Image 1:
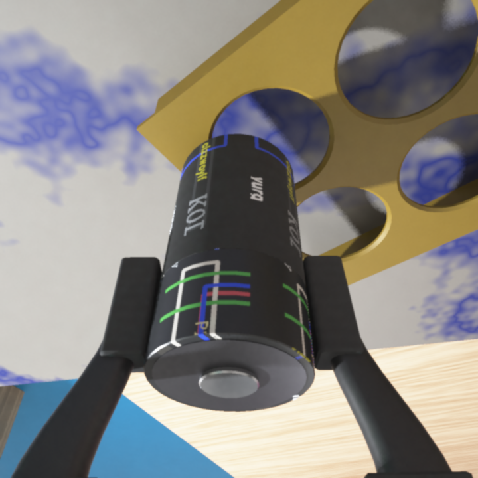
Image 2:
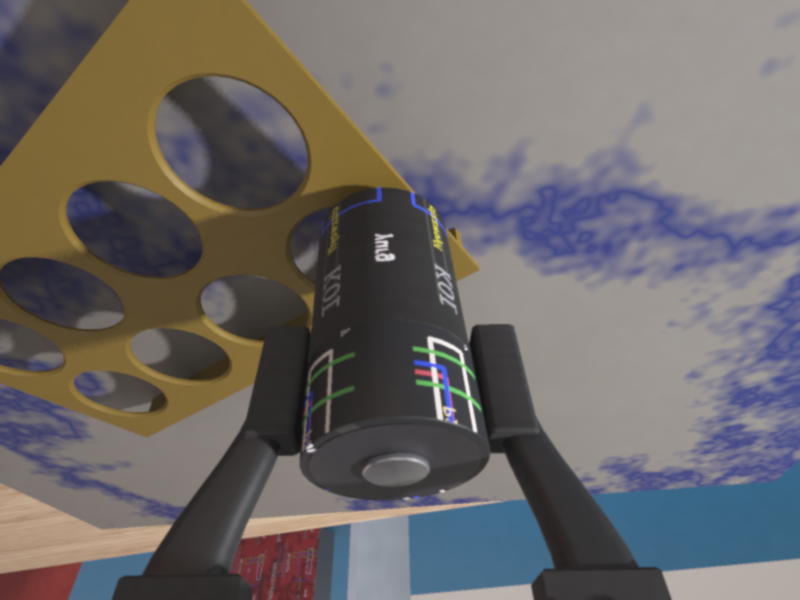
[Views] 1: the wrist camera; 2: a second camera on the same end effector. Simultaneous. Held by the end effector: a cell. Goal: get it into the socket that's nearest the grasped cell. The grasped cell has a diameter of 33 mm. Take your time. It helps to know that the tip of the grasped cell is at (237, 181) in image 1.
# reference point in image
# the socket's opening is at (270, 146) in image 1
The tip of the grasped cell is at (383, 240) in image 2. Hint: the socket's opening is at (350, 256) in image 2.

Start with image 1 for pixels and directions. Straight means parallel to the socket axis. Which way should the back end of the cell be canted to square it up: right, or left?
It should be canted right.

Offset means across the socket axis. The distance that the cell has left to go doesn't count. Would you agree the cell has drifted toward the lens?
No

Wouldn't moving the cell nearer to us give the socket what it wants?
Yes

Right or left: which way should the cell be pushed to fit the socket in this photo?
It should be pushed to the right.

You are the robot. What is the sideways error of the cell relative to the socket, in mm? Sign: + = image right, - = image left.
-10 mm

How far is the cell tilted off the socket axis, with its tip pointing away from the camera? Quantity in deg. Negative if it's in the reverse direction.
-1.3
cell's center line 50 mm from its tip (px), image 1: (231, 330)
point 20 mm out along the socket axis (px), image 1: (276, 189)
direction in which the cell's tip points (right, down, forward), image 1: [0.02, -0.72, 0.69]
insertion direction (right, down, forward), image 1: [-0.02, -0.70, 0.71]
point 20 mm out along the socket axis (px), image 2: (346, 310)
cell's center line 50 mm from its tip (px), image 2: (392, 410)
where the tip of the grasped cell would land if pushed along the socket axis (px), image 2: (383, 230)
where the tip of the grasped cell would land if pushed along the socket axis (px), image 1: (237, 173)
